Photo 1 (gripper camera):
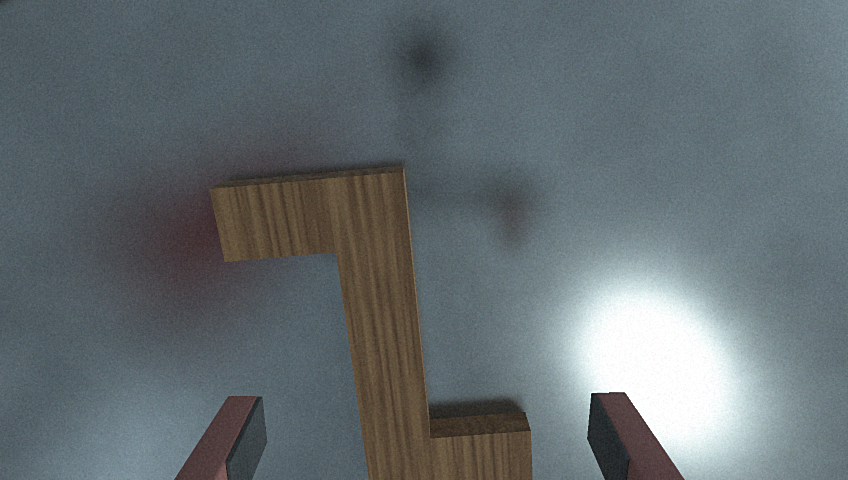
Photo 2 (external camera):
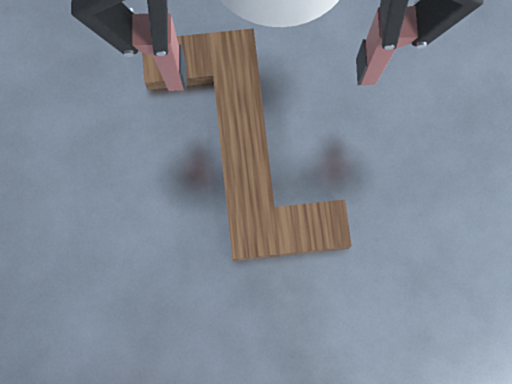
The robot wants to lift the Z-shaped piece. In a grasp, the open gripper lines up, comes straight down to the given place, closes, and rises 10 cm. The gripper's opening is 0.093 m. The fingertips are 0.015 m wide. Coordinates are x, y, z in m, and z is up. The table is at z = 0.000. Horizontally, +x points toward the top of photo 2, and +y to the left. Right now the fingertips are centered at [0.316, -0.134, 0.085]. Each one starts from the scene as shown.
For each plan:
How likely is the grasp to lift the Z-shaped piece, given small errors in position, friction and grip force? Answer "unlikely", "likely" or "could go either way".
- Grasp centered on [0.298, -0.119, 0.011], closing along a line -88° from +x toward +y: could go either way
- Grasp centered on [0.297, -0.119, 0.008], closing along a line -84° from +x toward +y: likely
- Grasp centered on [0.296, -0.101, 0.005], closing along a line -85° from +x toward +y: likely
